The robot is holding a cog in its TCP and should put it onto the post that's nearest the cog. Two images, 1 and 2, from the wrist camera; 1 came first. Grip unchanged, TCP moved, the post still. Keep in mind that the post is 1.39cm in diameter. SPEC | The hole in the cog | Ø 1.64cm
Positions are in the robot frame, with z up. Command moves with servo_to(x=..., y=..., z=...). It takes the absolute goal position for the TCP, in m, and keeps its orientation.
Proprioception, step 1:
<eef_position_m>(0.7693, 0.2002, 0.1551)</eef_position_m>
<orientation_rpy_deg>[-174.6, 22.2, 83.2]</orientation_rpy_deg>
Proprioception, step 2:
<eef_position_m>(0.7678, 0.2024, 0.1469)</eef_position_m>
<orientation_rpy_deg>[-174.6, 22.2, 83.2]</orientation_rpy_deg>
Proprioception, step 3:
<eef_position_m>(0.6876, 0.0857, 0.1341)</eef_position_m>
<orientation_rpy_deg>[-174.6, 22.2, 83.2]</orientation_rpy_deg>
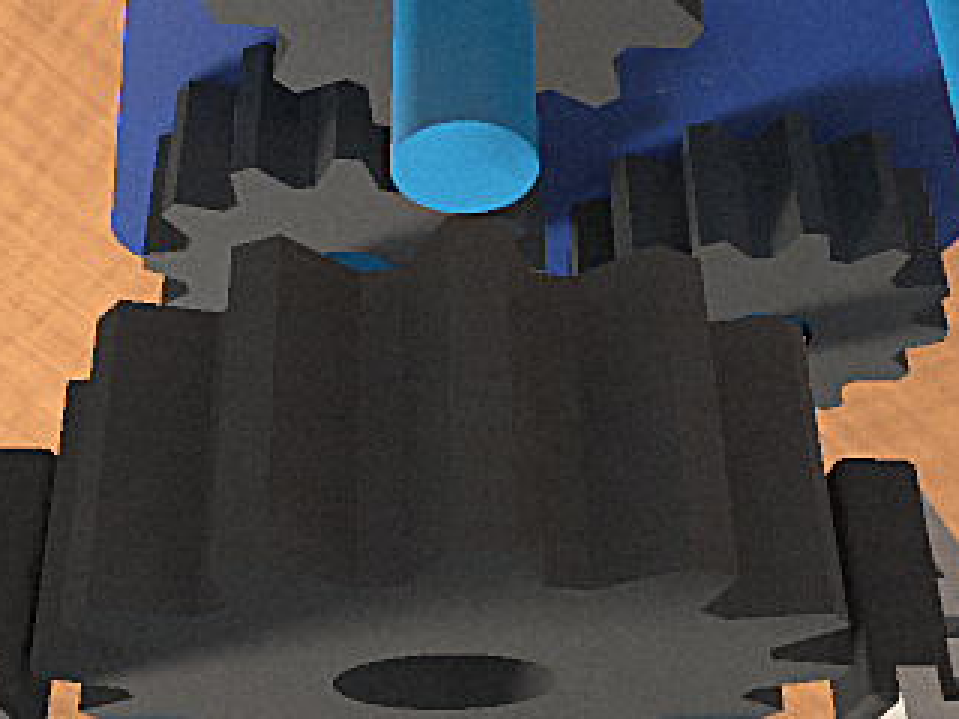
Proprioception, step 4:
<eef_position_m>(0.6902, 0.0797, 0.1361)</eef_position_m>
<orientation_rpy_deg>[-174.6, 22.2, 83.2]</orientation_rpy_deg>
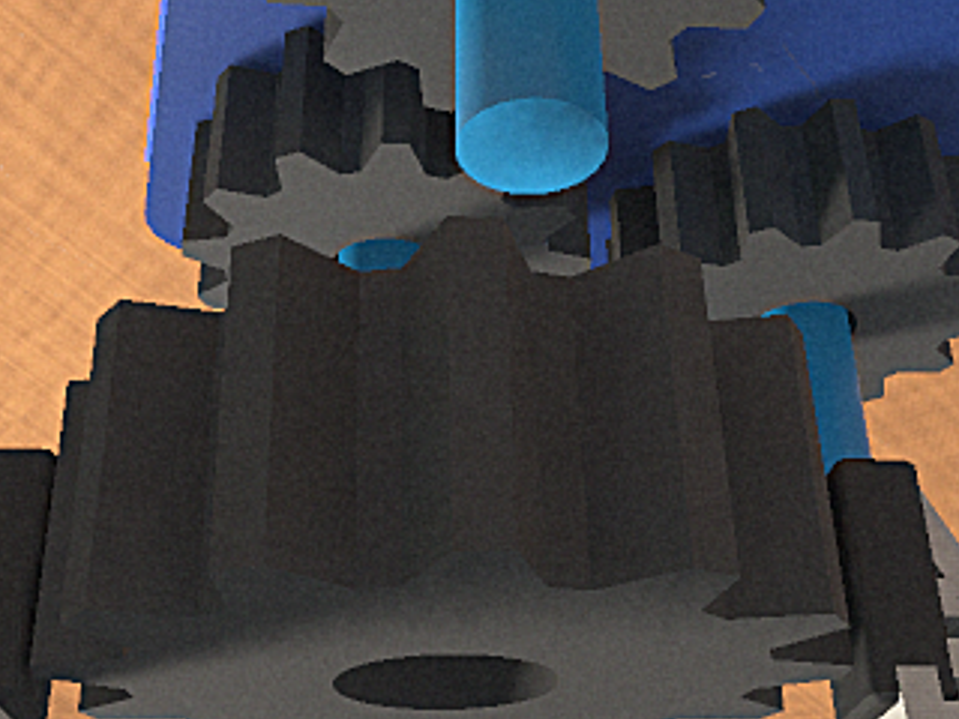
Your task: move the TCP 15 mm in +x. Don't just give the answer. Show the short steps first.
Now at (0.6902, 0.0797, 0.1361)
Move by (0.0150, 0.0000, 0.0000)
x: 0.6902 + 0.0150 = 0.7052
y: 0.0797 + 0.0000 = 0.0797
z: 0.1361 + 0.0000 = 0.1361
=> servo_to(x=0.7052, y=0.0797, z=0.1361)
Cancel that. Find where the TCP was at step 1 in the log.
(0.7693, 0.2002, 0.1551)
